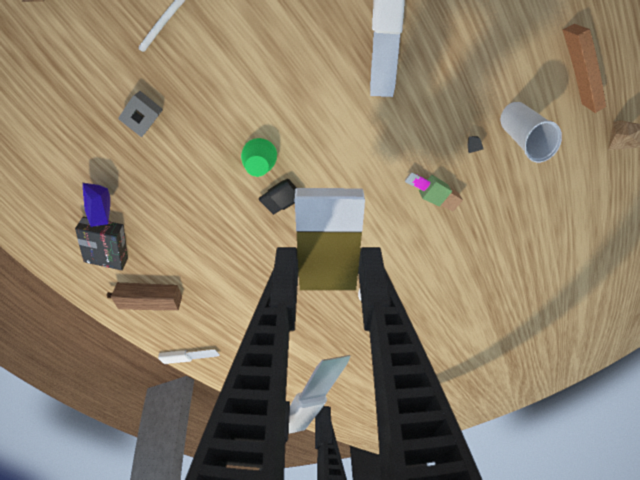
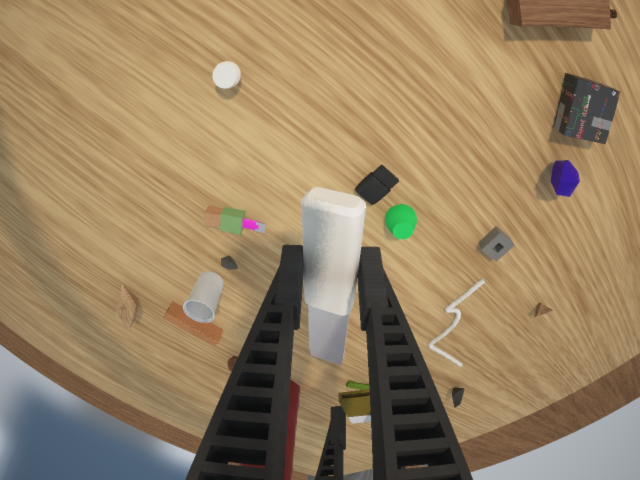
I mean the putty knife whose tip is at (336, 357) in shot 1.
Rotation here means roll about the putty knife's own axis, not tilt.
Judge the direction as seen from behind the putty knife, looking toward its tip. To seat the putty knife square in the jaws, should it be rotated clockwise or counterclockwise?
Counterclockwise
